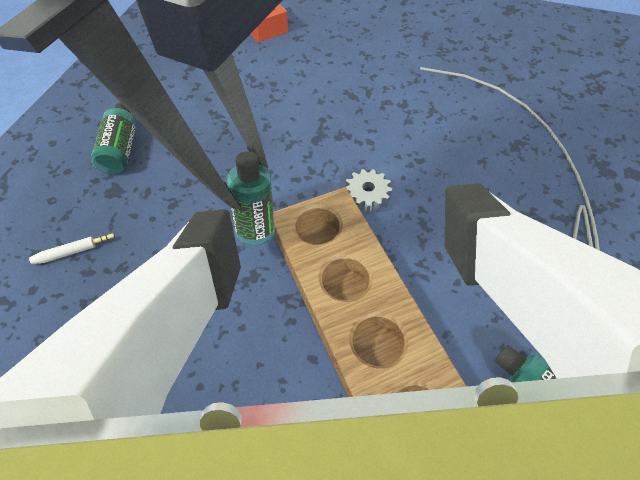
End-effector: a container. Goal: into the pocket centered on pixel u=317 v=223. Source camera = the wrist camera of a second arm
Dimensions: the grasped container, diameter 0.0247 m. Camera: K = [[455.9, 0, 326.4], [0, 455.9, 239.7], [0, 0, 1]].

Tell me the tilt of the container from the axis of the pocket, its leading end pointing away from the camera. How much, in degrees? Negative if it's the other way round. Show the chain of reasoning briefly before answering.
Leading end at [255, 232]
50 mm back along its center line: [248, 175]
If it were straight, that would be at [243, 181]
The difference has a component of 6.0 px further from the camera
At about 1.35 px/mm, that's 6.0 / 1.35 = 4.4 mm
Its top leans asin(4.4 / 50) = 5° that way, so its leading end points nearer to the camera
Answer: -5

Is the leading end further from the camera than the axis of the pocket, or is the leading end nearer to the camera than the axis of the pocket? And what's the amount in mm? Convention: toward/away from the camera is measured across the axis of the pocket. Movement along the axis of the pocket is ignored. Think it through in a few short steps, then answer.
Leading end at [255, 232], pocket at [317, 223]
Gap along the axis ≈ 1.3 mm
Pushed straight in, it lands at [255, 233]
Its miss has a component of 1.9 px nearer to the camera
Scale that way ≈ 1.25 px/mm
Offset = 1.9 / 1.25 = 1.5 mm
Answer: 1.5 mm nearer

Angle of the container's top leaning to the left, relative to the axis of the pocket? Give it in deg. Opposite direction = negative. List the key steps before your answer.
Leading end at [255, 232]
50 mm back along its center line: [248, 175]
If it were straight, that would be at [243, 181]
The difference has a component of 5.7 px to the right
At about 1.81 px/mm, that's 5.7 / 1.81 = 3.1 mm
Its top leans asin(3.1 / 50) = 4° that way, so its leading end points to the left
Answer: -4
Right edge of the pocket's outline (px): [339, 221]
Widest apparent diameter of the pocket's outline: 44 px
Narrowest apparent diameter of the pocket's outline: 36 px
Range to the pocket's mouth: 30.0 cm
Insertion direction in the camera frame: [0.00, 0.55, 0.83]
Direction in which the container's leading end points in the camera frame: [-0.05, 0.63, 0.78]
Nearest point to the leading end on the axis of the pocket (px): [317, 222]
